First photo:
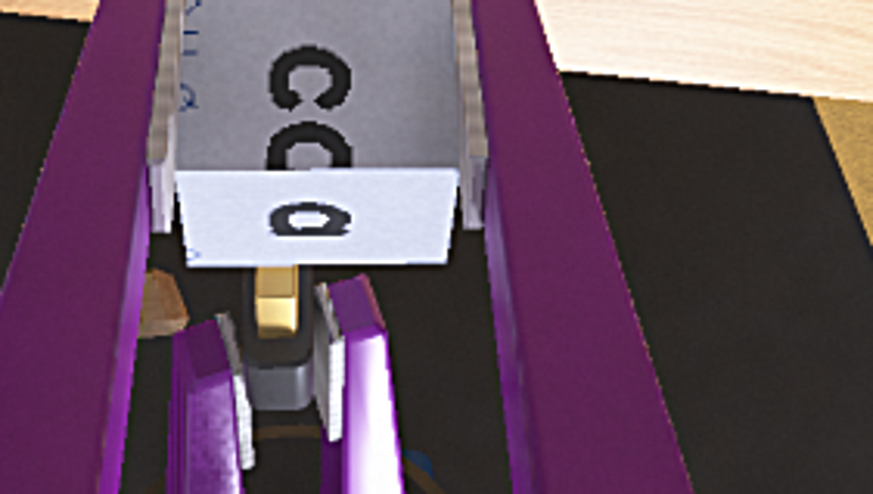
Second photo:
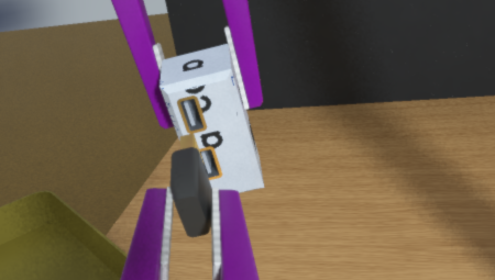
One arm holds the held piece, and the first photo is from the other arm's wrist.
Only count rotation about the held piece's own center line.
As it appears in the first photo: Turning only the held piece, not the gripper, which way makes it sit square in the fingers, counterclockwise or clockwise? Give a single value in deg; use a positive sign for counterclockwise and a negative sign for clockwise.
+17
